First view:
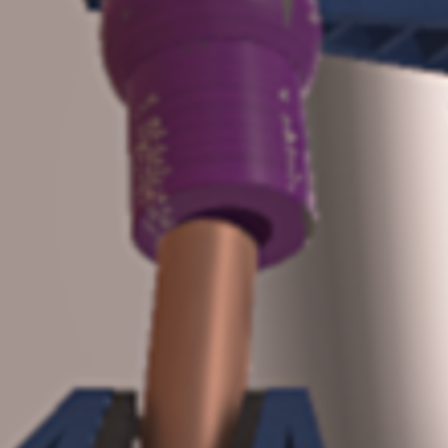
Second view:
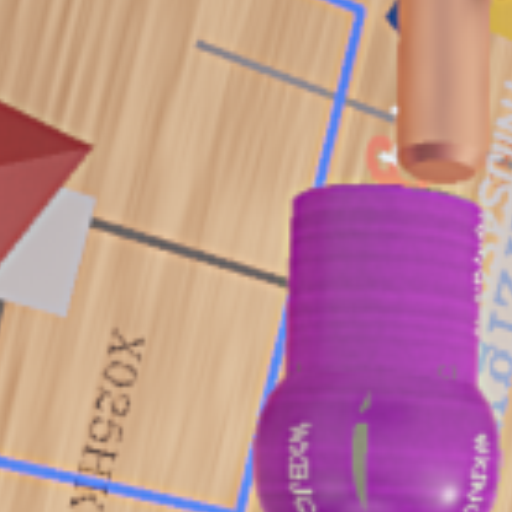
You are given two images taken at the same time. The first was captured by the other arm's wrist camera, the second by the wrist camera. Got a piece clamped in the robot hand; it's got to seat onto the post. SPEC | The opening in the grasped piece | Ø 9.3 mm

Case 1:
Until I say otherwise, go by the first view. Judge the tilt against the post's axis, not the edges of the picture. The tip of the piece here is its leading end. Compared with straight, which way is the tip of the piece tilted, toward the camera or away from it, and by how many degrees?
Away from the camera, 3°
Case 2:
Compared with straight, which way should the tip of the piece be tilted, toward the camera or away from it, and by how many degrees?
Toward the camera, 3°
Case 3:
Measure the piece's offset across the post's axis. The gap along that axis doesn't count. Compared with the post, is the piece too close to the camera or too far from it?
Too far
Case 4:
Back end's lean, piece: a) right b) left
b
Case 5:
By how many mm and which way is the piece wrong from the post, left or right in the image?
1.3 mm right
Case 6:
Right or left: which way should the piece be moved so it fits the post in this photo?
left
